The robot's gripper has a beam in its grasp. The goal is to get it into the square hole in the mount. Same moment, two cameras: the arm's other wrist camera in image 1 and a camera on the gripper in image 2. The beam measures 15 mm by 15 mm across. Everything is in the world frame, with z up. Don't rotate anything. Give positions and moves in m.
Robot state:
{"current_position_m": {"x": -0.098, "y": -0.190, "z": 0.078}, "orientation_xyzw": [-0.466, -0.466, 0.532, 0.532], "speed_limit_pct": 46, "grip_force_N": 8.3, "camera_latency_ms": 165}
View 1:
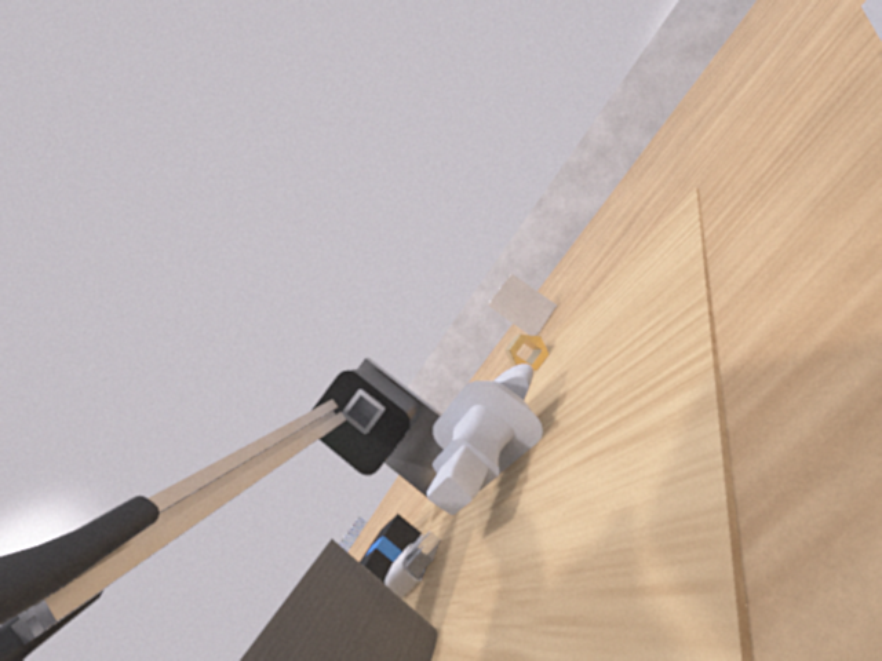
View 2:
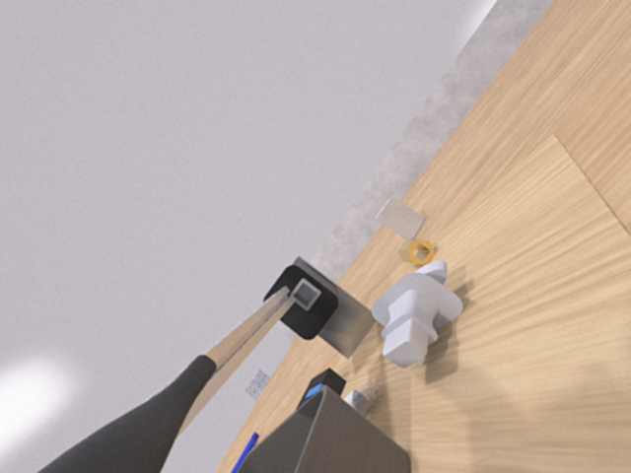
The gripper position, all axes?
{"x": -0.098, "y": -0.190, "z": 0.078}

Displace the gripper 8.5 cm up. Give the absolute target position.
{"x": -0.098, "y": -0.190, "z": 0.163}
